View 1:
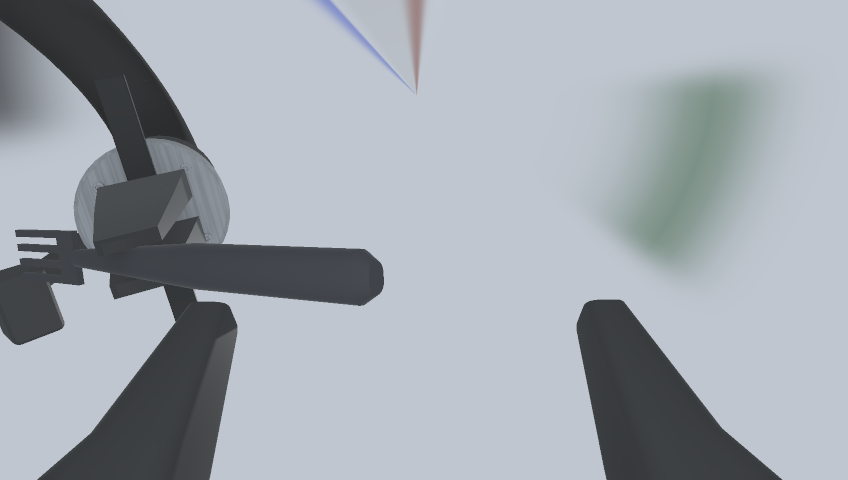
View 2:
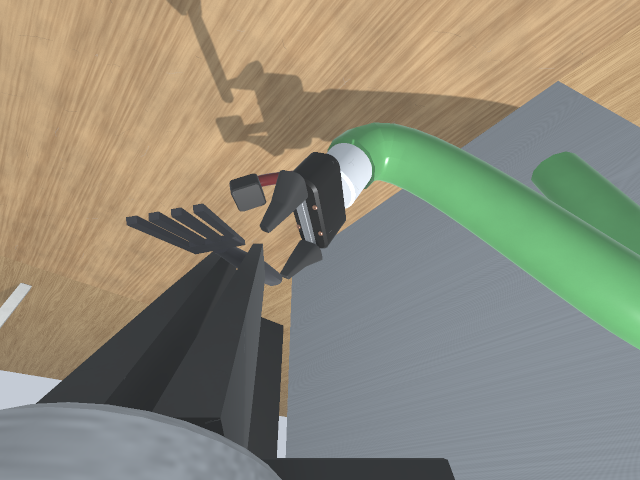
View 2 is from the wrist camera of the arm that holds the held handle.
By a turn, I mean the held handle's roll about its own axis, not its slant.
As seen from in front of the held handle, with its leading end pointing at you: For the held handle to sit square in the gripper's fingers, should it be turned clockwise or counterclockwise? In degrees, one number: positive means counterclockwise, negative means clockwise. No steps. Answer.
11

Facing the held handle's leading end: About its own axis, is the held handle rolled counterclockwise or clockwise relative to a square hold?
Clockwise

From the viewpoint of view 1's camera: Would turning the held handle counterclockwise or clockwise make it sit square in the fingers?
Counterclockwise

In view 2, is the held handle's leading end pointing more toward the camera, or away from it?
Away
